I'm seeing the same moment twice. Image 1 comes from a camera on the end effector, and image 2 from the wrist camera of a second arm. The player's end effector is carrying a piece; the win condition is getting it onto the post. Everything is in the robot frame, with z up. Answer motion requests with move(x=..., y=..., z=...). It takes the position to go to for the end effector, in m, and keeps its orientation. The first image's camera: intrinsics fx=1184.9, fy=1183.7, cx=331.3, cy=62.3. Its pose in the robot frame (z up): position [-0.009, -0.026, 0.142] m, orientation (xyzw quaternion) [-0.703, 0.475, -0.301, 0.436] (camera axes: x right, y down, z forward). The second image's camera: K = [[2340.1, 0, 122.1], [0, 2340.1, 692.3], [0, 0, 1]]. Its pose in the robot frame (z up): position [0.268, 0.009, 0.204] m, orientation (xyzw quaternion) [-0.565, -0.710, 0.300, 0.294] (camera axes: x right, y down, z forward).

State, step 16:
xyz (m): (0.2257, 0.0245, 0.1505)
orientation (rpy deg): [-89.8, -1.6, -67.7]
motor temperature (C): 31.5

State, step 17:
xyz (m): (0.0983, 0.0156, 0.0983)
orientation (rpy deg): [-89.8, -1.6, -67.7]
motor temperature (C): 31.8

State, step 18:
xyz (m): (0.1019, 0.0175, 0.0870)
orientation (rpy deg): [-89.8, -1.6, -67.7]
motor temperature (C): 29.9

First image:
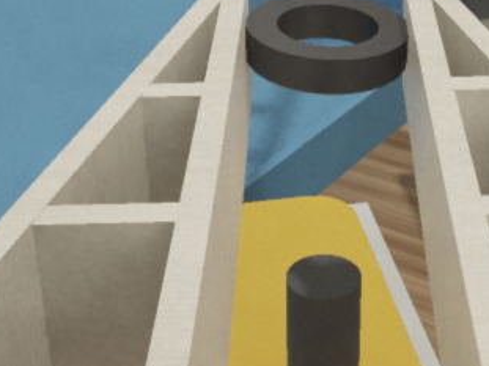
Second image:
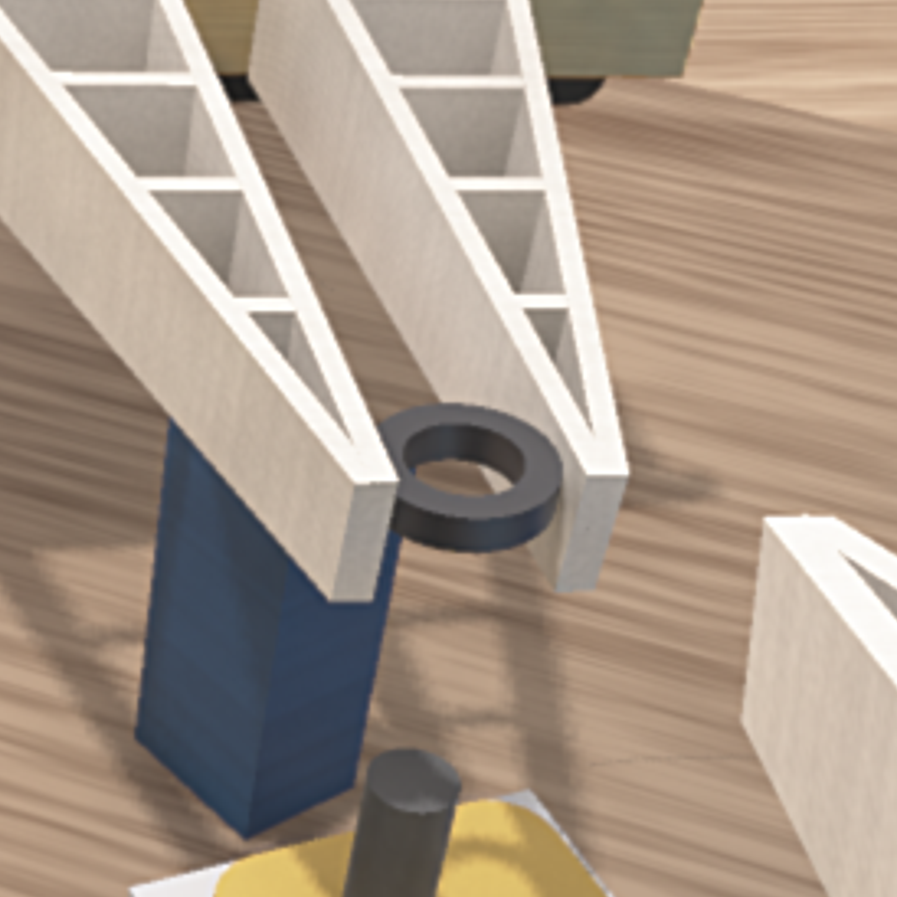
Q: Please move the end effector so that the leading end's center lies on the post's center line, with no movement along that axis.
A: move(x=0.1052, y=0.0188, z=0.0870)
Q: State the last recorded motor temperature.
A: 29.9 C
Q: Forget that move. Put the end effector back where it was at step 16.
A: move(x=0.2257, y=0.0245, z=0.1505)
